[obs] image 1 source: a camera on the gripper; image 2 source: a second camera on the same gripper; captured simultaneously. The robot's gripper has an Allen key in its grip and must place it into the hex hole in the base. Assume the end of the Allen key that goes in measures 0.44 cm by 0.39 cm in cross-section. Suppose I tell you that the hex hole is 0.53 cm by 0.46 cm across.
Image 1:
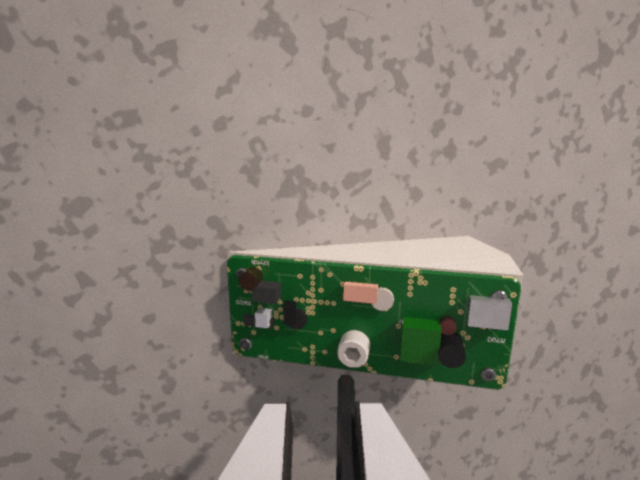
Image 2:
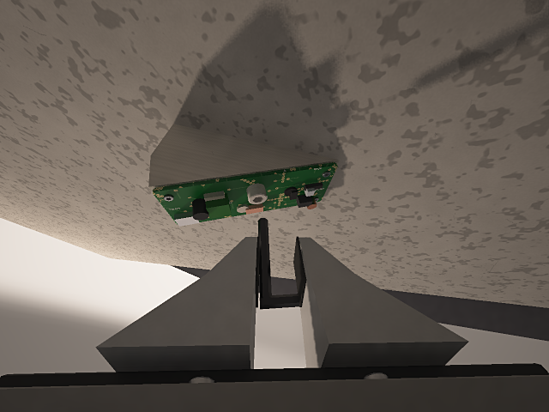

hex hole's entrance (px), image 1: (352, 354)
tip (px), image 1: (346, 379)
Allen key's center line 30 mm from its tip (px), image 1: (347, 477)
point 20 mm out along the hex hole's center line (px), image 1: (340, 397)
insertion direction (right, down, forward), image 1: [0.22, -0.27, 0.94]
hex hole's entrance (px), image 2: (258, 199)
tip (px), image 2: (262, 219)
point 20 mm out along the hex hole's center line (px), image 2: (266, 238)
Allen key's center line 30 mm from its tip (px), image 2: (265, 290)
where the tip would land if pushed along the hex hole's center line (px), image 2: (258, 198)
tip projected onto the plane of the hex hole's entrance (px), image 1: (352, 357)

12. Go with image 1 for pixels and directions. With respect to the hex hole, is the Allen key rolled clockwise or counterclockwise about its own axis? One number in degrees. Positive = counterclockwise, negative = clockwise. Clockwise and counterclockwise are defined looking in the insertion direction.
2

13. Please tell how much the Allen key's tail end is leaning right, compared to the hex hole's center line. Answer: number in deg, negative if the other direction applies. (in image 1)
10

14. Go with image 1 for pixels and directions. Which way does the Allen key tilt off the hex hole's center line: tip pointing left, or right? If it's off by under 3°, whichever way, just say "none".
left
